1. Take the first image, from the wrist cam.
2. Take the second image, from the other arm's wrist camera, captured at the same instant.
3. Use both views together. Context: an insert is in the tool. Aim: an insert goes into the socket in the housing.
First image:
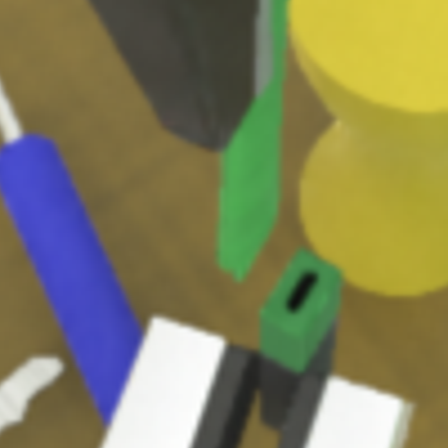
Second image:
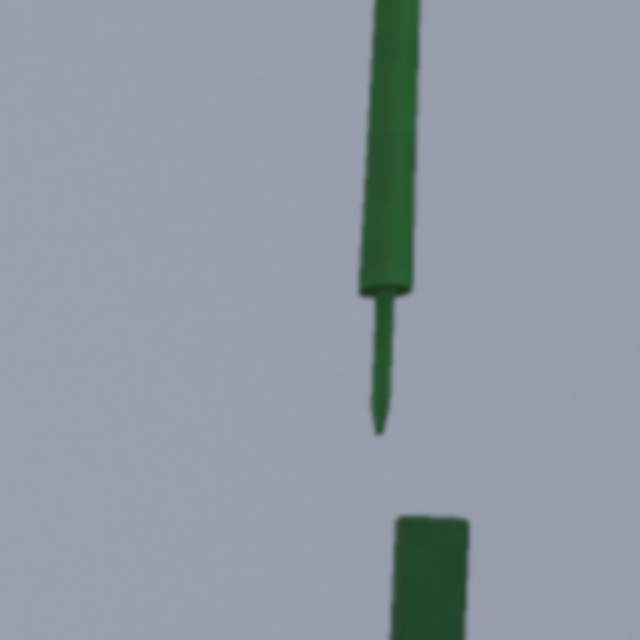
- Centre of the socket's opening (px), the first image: [301, 291]
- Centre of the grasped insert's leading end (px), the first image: [245, 270]
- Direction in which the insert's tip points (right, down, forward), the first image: [-0.06, 0.46, 0.88]
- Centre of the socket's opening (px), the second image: [432, 516]
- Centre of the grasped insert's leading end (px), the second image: [379, 434]
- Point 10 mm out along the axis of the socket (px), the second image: [438, 378]
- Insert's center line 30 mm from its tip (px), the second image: [396, 24]
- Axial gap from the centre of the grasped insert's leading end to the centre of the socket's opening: 6 mm
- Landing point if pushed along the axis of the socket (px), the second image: [375, 513]
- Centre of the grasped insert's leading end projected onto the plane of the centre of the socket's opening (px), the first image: [245, 290]
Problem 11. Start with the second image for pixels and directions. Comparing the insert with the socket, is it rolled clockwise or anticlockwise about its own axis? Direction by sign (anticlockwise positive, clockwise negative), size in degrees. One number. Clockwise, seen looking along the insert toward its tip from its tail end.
3
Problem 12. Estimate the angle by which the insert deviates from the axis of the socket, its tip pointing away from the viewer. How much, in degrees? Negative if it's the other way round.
-2
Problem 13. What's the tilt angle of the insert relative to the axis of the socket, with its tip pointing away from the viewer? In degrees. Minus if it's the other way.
-2
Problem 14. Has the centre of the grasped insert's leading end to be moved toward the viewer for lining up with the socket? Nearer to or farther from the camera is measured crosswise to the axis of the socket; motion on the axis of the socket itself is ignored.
No
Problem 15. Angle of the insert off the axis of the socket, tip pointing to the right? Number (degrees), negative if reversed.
0
